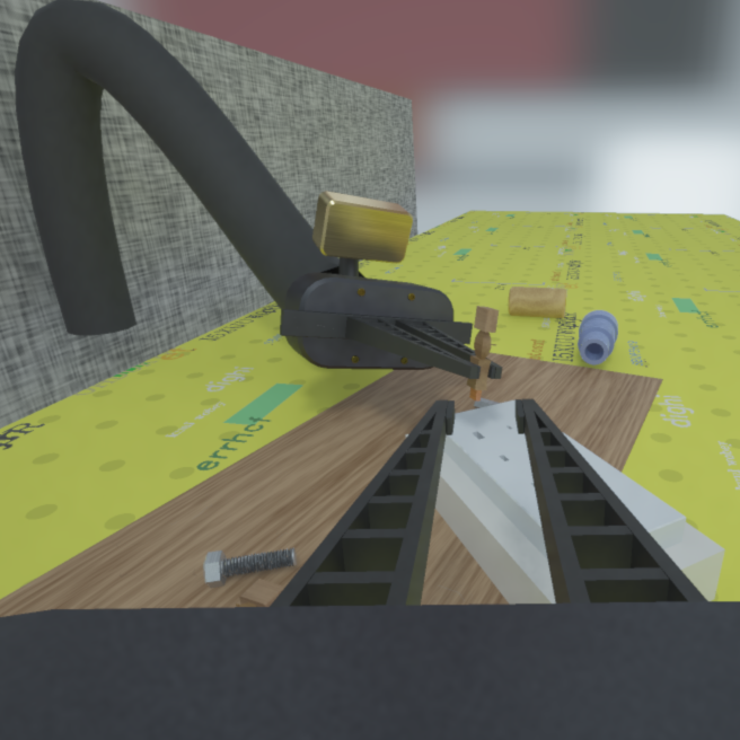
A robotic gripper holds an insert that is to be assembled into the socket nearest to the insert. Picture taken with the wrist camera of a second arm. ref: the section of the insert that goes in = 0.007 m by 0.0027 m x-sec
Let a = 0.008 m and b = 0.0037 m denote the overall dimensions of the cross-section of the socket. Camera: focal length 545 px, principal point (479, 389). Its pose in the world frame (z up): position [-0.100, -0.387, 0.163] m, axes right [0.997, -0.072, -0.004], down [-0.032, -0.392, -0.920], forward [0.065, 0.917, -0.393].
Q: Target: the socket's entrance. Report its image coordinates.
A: (478, 435)
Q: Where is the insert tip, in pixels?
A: (474, 399)
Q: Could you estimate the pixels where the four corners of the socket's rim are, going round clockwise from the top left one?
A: (471, 432), (477, 431), (485, 437), (478, 439)
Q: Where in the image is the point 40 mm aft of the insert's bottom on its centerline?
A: (486, 315)
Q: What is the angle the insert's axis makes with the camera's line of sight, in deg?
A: 76 degrees
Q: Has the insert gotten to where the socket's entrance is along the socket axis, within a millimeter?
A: No
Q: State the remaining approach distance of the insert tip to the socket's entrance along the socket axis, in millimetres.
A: 20.4 mm
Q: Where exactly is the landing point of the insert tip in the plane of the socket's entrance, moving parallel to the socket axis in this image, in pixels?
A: (475, 436)
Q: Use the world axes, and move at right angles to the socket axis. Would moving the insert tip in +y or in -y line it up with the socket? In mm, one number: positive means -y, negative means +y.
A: -1.6
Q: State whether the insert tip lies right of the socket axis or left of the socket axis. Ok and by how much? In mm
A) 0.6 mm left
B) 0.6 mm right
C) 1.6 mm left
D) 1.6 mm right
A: C
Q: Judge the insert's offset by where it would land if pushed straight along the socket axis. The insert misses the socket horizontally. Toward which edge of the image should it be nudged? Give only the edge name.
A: right
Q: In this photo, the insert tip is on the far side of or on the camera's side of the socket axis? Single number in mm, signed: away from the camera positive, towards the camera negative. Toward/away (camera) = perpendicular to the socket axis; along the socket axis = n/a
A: -1.7
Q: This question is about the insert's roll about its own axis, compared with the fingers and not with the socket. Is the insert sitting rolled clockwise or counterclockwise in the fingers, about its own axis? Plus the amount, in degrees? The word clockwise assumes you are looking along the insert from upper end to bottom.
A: Hard to tell from this view: probably between 19 degrees clockwise and 17 degrees counterclockwise. A closer look or another angle would help.
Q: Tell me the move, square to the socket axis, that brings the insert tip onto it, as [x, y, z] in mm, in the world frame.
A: [1.7, 1.6, 0.0]
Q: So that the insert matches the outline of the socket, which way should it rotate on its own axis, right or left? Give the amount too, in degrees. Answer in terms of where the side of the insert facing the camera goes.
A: Can't tell exactly from this view: probably between 12 degrees left and 24 degrees right. A closer look or another angle would help.
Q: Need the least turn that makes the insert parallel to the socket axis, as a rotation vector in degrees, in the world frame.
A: [9, -9, 0]
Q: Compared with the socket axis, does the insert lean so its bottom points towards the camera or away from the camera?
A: Towards
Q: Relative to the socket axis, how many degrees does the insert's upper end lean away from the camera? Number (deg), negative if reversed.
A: 10
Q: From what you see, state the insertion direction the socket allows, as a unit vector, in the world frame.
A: [0.00, 0.00, -1.00]
